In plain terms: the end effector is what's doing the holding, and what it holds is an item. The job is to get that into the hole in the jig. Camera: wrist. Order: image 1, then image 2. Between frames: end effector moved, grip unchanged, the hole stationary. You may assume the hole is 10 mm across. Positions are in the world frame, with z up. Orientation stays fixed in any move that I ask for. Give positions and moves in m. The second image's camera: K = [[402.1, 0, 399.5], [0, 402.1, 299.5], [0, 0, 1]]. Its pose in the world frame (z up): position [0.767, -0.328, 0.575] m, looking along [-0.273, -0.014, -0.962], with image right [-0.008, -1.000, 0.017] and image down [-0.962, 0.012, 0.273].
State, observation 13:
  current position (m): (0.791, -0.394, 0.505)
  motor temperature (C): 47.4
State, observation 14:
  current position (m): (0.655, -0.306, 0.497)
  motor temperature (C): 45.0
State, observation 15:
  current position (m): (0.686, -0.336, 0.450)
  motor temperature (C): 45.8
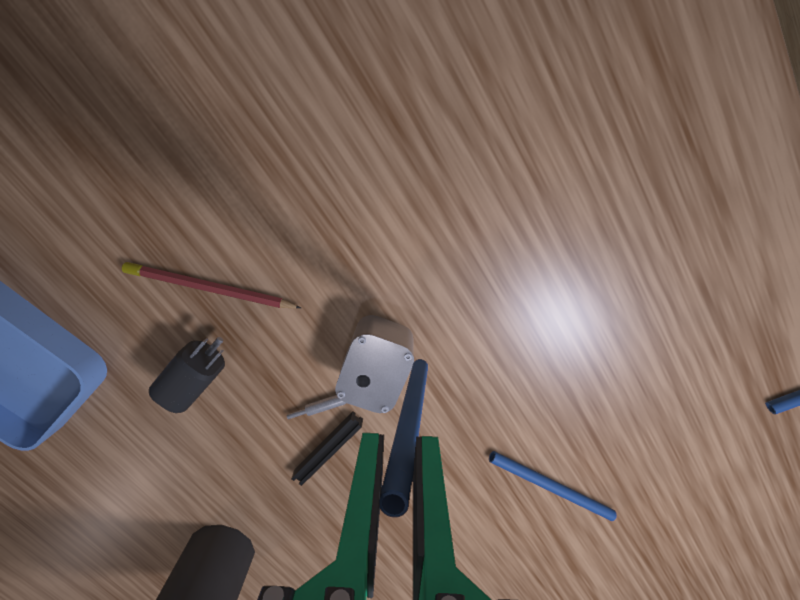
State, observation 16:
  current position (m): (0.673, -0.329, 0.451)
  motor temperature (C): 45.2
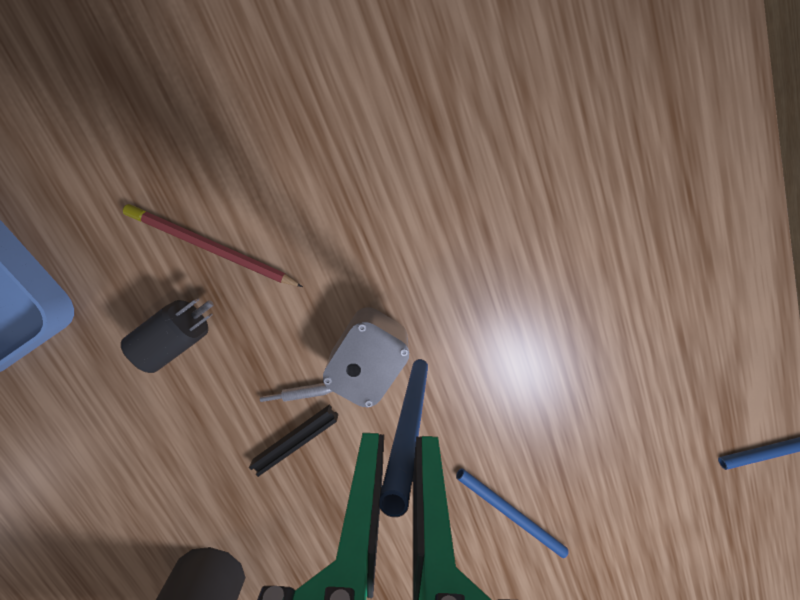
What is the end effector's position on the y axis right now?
-0.329
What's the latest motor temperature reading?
45.2 C
